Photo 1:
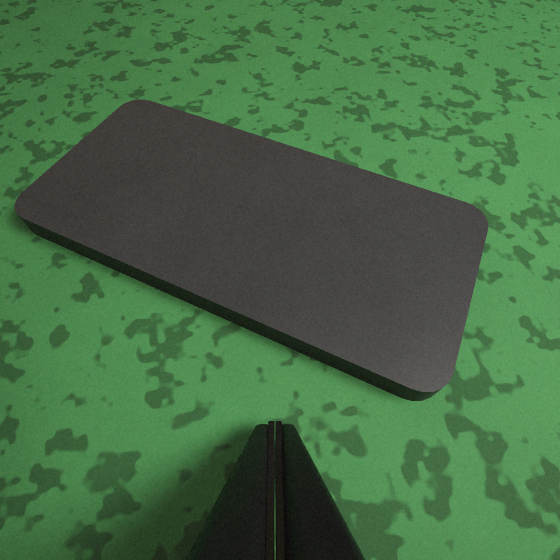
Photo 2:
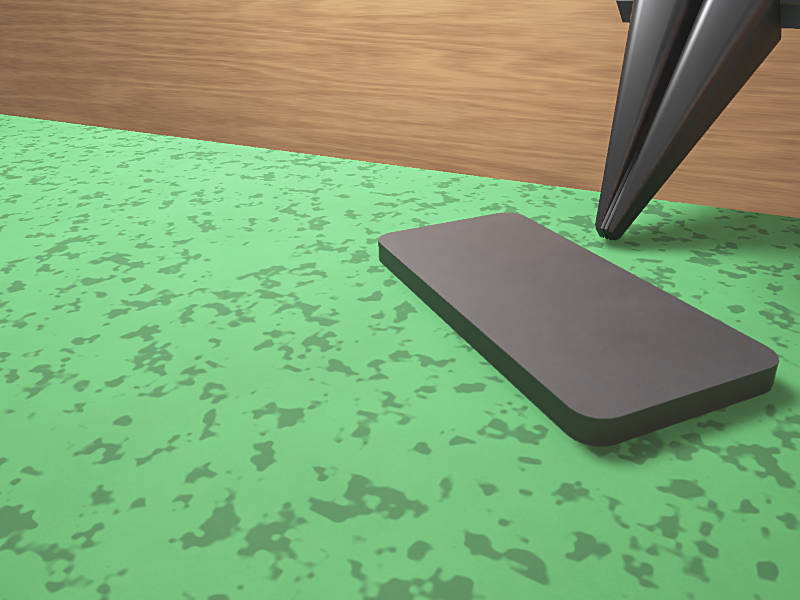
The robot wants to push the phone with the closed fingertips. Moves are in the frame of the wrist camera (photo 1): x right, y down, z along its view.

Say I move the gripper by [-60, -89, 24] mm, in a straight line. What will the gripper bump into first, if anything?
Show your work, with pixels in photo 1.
Path of the gripper's tip: [275, 437] to [89, 131]
Height above the table: 5 mm to 31 mm
Nothing is in the way.
Answer: Nothing
